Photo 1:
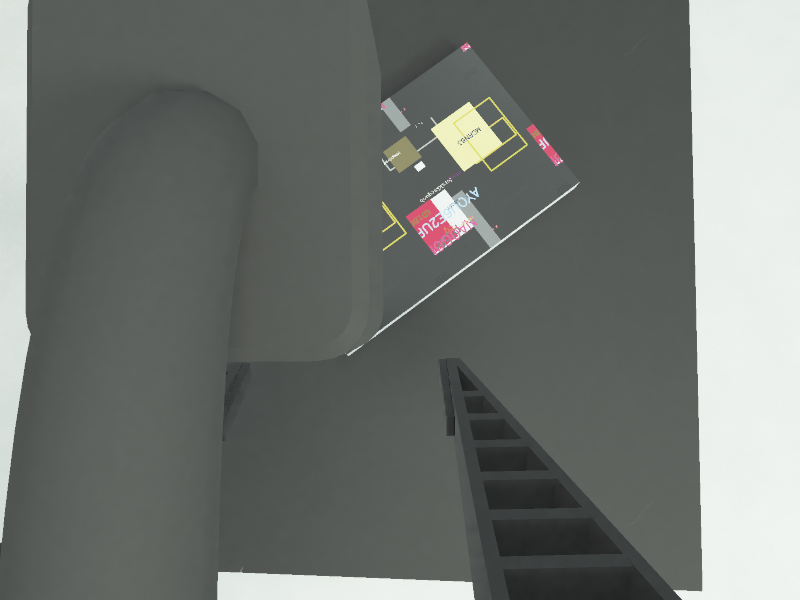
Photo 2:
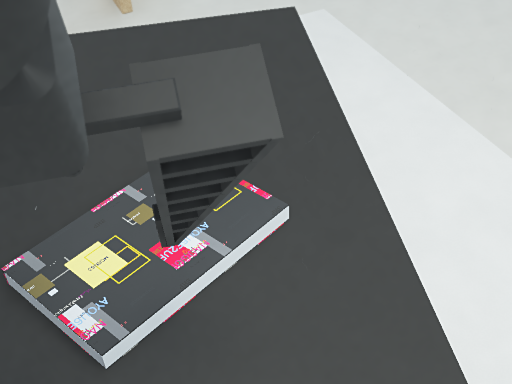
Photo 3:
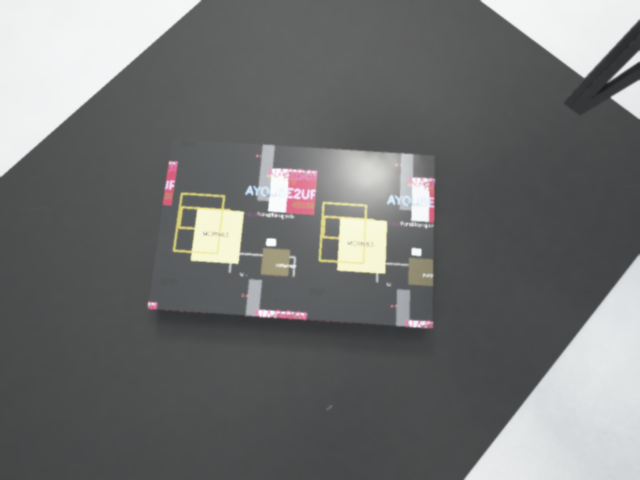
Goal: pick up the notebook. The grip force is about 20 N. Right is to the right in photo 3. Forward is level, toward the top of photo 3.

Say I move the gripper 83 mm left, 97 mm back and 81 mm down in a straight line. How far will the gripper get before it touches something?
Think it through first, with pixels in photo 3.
Path of the gripper's tip: [488, 48] to [268, 332]
Height above the table: 82 mm to 2 mm
After 131 mm, a finger hits the notebook at [235, 252].
Answer: About 131 mm
